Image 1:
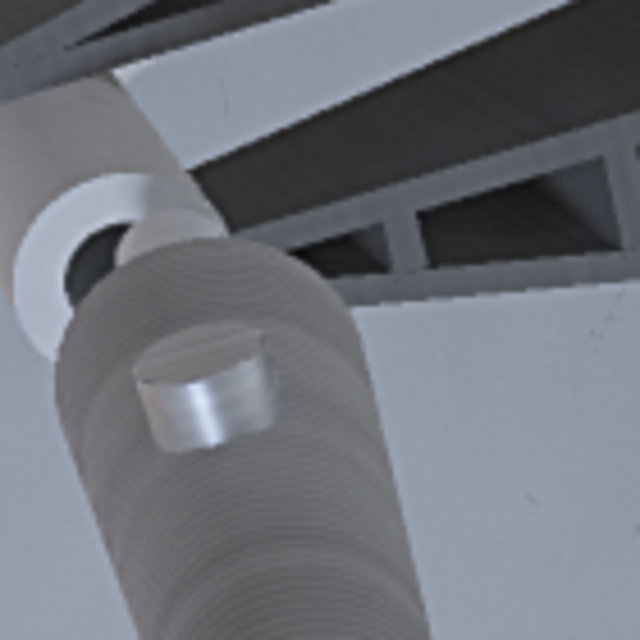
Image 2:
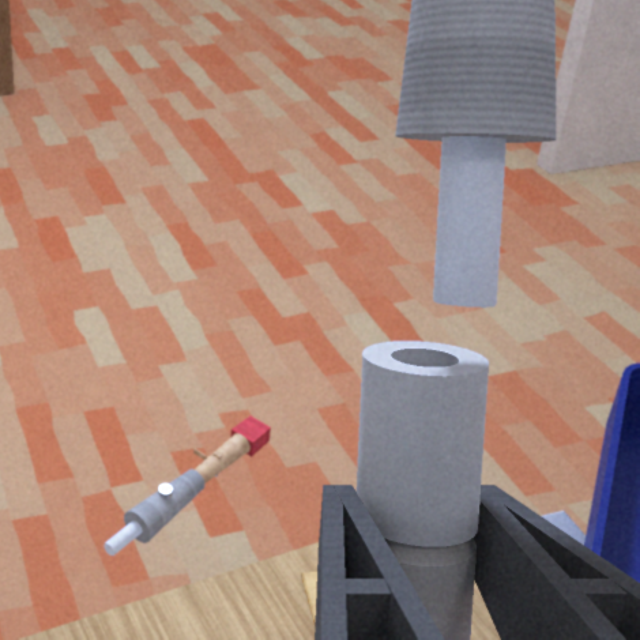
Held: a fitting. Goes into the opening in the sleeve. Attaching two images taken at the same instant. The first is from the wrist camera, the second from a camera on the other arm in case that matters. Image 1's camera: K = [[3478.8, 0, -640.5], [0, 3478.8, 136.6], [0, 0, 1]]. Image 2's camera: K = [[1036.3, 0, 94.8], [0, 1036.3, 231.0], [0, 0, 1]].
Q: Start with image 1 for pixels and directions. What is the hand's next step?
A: Tilt the fitting's rear end 7.9° right, pivoting on its tip. Move the fitting 0.8 mm left and 2.9 mm down in the image. Then slide it straight in.
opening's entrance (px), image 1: (123, 277)
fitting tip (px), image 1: (172, 259)
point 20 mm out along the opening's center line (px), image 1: (240, 461)
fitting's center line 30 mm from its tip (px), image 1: (263, 560)
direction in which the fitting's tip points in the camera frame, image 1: [0.11, -0.33, 0.94]
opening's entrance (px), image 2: (424, 357)
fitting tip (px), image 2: (464, 303)
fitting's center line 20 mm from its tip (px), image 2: (478, 58)
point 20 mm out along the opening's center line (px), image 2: (438, 119)
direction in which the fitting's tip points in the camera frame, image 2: [-0.04, 1.00, 0.04]
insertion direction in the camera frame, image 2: [0.00, 0.99, 0.17]
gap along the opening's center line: 5.0 mm
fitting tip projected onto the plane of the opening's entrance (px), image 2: (460, 363)
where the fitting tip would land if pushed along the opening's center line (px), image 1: (145, 219)
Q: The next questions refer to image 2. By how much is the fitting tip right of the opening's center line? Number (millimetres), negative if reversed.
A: 2.9
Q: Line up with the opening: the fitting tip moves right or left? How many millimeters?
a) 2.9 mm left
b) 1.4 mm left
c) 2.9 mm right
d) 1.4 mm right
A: a
